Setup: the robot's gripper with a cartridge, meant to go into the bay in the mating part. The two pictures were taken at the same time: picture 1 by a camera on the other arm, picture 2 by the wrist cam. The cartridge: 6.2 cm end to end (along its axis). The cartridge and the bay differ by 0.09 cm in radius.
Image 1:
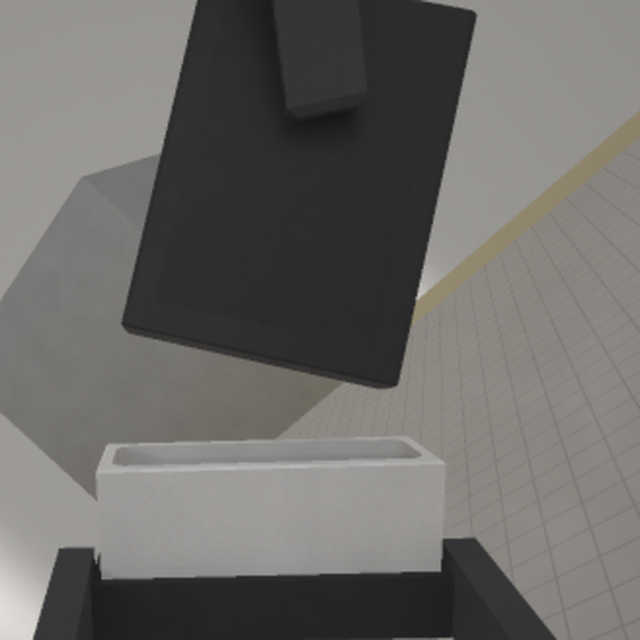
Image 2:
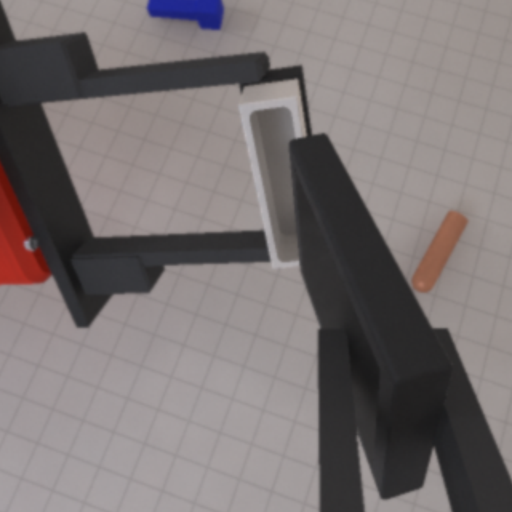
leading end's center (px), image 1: (255, 358)
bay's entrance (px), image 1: (263, 451)
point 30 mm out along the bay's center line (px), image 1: (262, 257)
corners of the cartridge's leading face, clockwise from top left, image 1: (119, 324), (400, 387), (382, 390), (125, 333)
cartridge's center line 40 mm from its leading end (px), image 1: (307, 127)
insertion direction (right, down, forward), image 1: [0.03, 0.98, 0.18]
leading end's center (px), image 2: (312, 210)
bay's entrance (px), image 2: (284, 190)
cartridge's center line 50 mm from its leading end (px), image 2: (385, 381)
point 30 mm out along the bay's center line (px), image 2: (279, 249)
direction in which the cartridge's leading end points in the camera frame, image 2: [-0.27, -0.65, 0.71]
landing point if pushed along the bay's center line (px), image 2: (311, 186)
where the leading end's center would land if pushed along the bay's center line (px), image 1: (255, 439)

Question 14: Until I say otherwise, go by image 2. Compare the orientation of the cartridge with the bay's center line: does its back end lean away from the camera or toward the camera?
away

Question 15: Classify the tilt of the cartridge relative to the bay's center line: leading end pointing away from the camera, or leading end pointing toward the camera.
toward

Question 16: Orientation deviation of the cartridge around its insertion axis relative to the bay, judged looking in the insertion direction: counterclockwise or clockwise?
clockwise

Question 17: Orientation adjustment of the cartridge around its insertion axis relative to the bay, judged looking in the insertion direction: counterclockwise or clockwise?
counterclockwise

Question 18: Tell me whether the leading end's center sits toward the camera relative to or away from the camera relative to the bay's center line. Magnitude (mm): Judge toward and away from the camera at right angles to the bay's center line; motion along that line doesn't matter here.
toward, 1.5 mm

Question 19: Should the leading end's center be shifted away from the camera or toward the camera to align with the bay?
away

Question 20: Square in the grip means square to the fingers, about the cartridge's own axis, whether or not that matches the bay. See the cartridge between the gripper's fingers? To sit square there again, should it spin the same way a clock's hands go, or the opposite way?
It should spin the same way as a clock's hands, by 2°.

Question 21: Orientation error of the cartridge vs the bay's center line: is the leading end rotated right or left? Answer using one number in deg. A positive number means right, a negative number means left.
-15

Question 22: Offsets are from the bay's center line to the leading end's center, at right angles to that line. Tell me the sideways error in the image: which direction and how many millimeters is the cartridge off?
Right, 7.6 mm

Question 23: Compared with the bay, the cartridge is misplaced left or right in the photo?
Right
